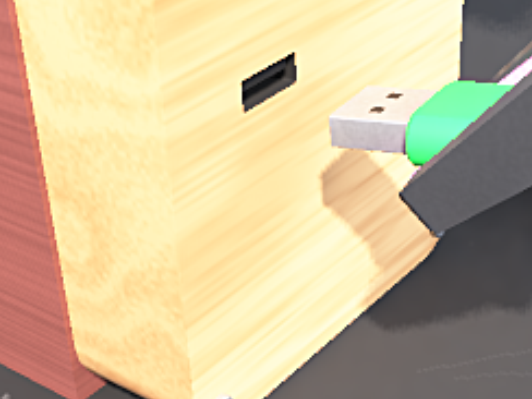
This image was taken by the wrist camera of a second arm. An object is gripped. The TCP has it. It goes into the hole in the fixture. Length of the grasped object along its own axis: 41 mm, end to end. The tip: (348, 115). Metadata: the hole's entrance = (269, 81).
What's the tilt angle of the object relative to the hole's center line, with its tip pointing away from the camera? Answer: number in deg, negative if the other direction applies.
-3
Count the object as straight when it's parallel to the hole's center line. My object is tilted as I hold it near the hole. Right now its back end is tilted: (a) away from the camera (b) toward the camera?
a
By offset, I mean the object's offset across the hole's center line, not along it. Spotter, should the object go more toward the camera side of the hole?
Yes
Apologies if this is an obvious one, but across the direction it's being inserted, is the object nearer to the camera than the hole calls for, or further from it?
further
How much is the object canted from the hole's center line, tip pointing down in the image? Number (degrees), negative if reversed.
9
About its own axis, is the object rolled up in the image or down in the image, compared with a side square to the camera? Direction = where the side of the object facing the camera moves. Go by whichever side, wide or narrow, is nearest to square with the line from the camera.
down
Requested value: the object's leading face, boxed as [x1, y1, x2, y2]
[327, 85, 369, 147]
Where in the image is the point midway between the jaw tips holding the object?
(450, 162)
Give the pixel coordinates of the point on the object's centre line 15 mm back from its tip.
(452, 124)
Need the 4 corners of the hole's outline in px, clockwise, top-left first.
(241, 81), (295, 50), (296, 82), (243, 114)
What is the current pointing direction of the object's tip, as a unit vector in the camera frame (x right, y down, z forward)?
[-0.84, -0.16, 0.51]
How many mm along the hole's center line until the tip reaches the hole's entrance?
11 mm
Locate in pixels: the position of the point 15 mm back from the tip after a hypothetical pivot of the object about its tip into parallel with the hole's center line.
(446, 142)
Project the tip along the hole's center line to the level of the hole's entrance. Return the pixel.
(285, 98)
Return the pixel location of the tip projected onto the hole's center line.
(334, 98)
